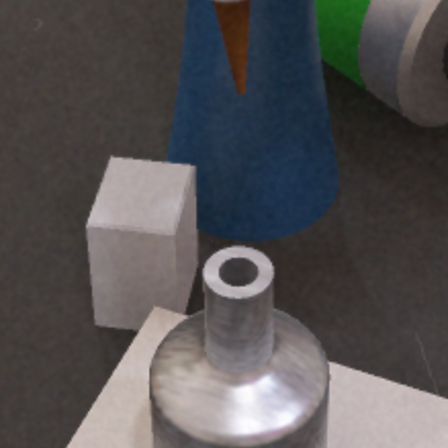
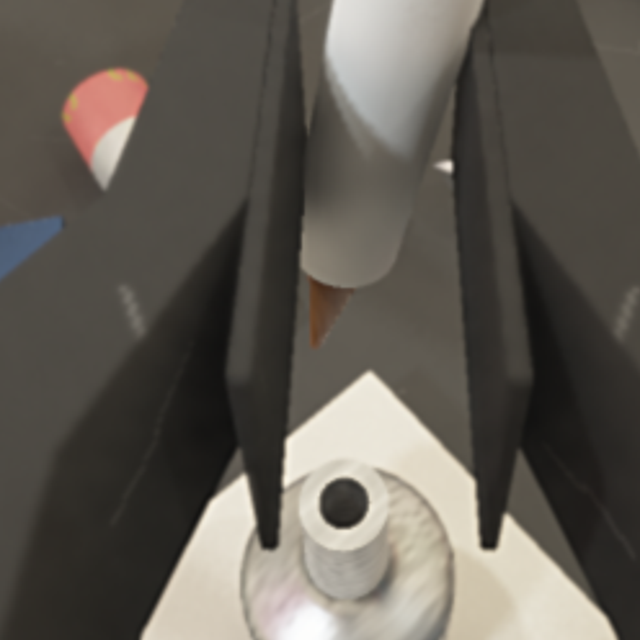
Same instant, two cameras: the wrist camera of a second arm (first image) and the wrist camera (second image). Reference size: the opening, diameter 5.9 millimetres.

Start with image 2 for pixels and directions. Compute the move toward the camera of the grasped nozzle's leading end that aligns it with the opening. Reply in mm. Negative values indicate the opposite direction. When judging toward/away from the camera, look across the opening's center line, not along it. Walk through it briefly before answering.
Image 2: bottom at (315, 344), opening at (343, 502)
Image 1: bottom at (241, 92), opening at (238, 271)
Let g be the gap along the axis, d the offset away from image 2's camera, and s the offset to the right in image 2
s ≈ -1.6 mm
In image 2 it looks 13.1 mm out along the axis: 0.36 g + 0.93 d + 0.02 s = 13.1
In image 1 it looks 23.2 mm out along the axis: 0.69 g - 0.37 d + 0.62 s = 23.2
Solving: g = 35.3 mm, d = 0.5 mm
Answer: 0.5
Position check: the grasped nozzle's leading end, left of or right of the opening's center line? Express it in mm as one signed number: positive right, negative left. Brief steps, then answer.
Bottom at (315, 344), opening at (343, 502)
Gap along the axis ≈ 35.3 mm
Pushed straight in, it lands at (329, 501)
Its miss has a component of 14.4 px left
Scale that way ≈ 8.76 px/mm
Offset = 14.4 / 8.76 = 1.6 mm
Answer: -1.6
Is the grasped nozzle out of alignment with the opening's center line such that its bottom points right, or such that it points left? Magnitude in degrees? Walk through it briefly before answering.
Bottom at (315, 344)
30 mm back along its center line: (374, 123)
If it were straight, that would be at (296, 120)
The difference has a component of 77.5 px right
At about 14.52 px/mm, that's 77.5 / 14.52 = 5.3 mm
Its upper end leans asin(5.3 / 30) = 10° that way, so its bottom points left
Answer: Left, 10°
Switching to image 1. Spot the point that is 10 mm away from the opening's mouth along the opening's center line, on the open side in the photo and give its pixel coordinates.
(238, 222)
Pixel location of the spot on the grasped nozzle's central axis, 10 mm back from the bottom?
(234, 25)
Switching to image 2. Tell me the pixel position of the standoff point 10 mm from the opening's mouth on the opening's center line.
(341, 465)
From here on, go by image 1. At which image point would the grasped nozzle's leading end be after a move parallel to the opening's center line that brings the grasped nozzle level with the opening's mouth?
(242, 279)
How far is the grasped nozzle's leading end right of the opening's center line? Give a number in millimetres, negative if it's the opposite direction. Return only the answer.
0.6
